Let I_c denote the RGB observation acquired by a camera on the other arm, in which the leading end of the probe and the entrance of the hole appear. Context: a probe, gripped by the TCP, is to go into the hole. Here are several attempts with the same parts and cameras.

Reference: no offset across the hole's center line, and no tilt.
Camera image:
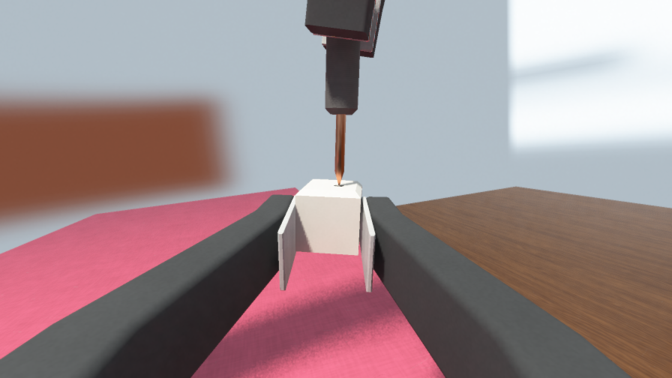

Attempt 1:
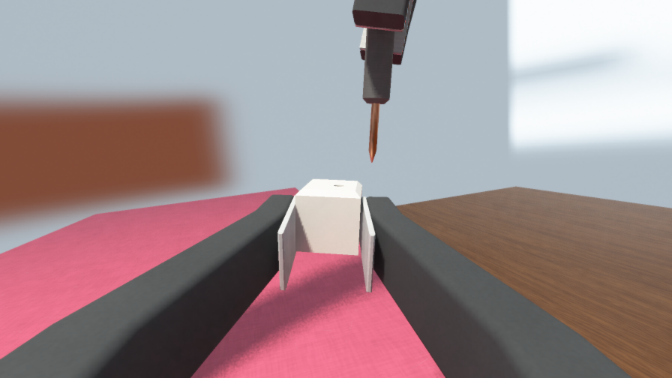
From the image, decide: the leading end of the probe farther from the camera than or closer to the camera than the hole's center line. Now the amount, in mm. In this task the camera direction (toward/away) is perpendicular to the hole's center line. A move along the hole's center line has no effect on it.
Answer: 28.6 mm farther
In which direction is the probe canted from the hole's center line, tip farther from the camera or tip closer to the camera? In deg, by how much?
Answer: 1 degree farther
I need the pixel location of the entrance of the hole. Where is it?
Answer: [339, 185]

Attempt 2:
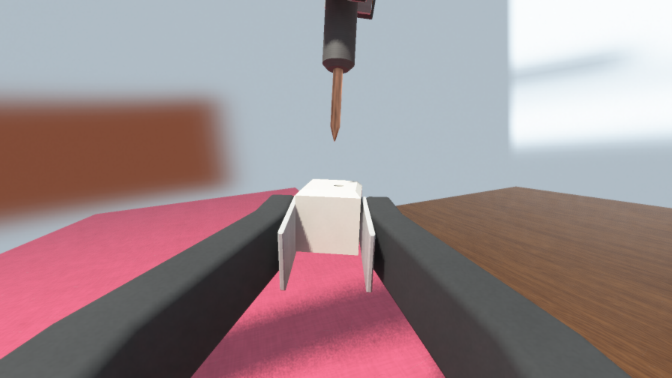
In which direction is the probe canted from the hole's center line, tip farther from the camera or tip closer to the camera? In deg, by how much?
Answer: 10 degrees closer
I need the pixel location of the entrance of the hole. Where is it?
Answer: [339, 185]

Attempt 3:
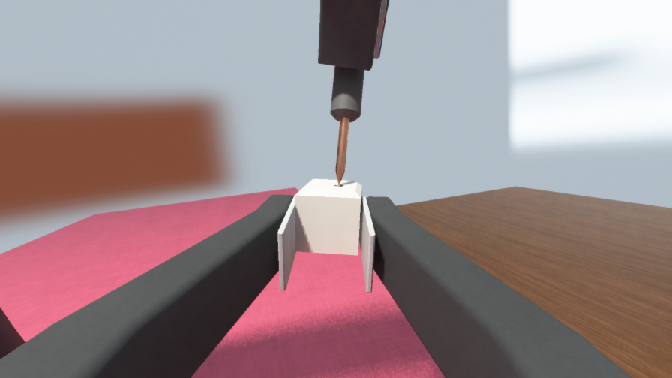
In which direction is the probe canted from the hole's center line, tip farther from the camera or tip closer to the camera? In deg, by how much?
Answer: 19 degrees closer
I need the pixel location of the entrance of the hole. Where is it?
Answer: [339, 185]

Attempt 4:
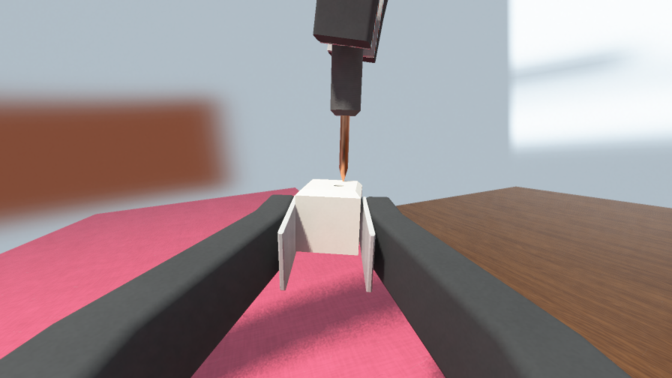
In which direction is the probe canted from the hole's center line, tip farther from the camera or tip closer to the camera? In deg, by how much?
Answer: 0 degrees
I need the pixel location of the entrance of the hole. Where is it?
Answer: [339, 185]
